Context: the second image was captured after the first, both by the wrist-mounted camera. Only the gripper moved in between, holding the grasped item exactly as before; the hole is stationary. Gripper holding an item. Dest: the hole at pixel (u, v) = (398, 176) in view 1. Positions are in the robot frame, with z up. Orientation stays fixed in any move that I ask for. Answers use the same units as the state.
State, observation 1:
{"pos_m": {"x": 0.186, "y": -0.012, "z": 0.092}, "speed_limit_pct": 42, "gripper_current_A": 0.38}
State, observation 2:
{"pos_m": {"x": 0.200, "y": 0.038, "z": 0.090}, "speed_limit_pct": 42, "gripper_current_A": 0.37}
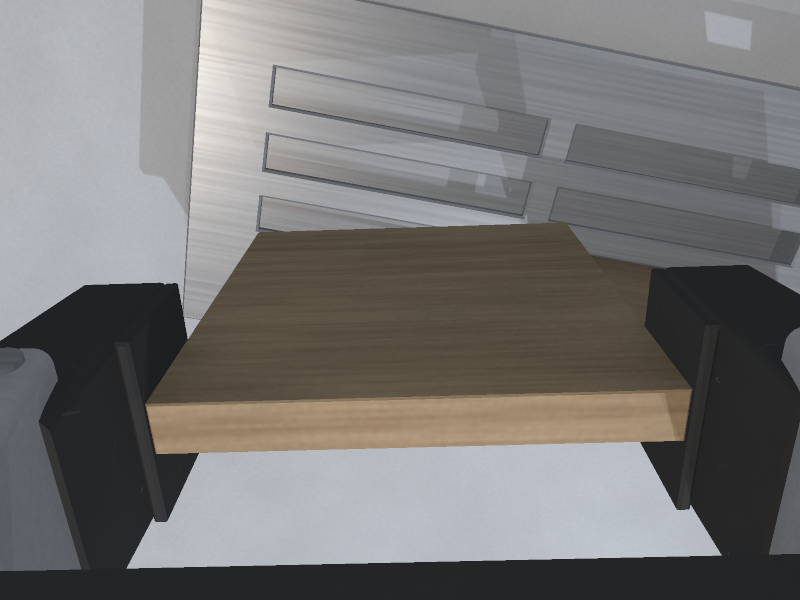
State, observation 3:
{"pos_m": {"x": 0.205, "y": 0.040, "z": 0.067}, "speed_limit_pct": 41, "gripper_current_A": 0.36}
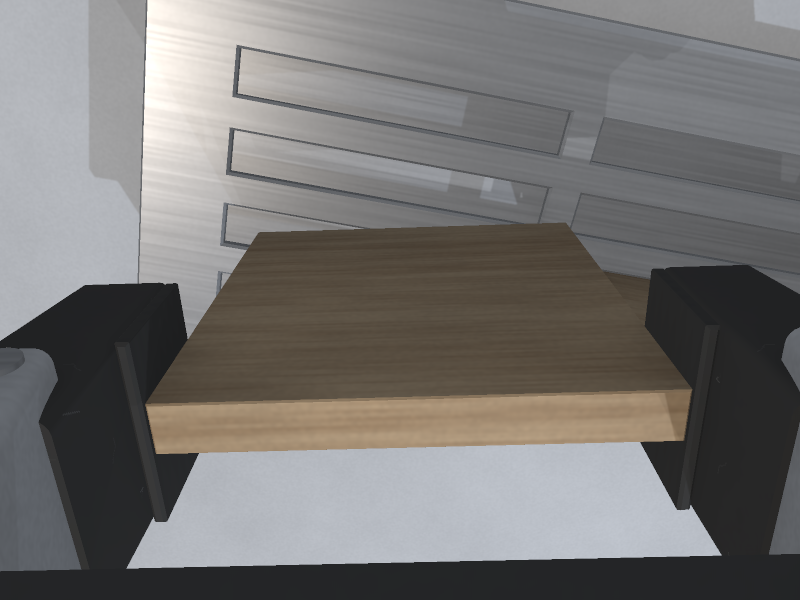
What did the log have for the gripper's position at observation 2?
{"x": 0.200, "y": 0.038, "z": 0.090}
